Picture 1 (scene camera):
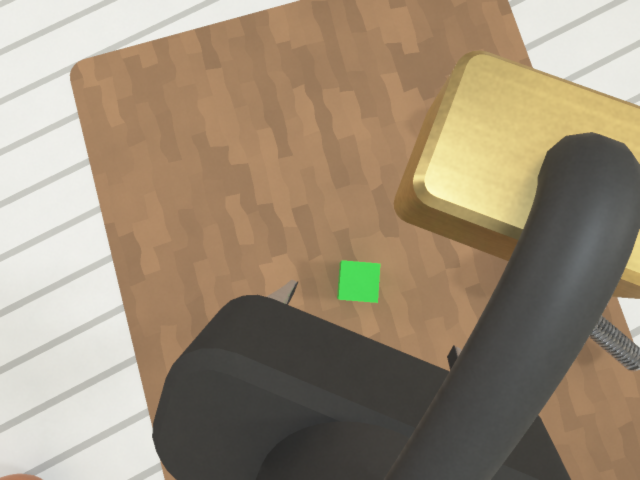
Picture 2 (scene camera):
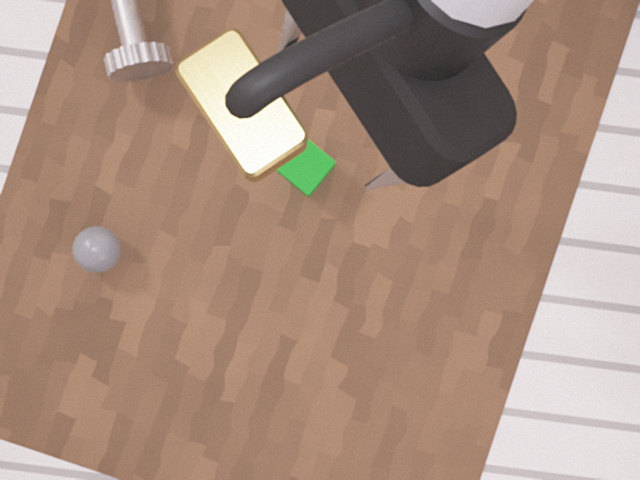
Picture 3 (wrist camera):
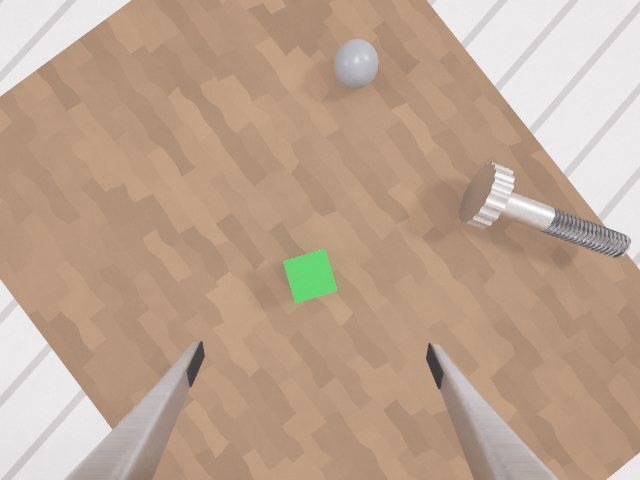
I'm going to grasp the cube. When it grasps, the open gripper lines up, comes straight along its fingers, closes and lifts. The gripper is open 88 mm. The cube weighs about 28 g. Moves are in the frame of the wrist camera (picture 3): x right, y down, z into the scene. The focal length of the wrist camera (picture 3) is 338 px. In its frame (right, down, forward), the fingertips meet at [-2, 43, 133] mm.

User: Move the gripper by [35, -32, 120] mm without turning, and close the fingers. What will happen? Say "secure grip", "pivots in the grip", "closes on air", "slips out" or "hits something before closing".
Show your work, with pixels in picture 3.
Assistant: Open fingertips: [306, 254] and [423, 255]
Their height above the table: 21 mm
Way in: a finger hits the cube at [304, 267].
Answer: hits something before closing
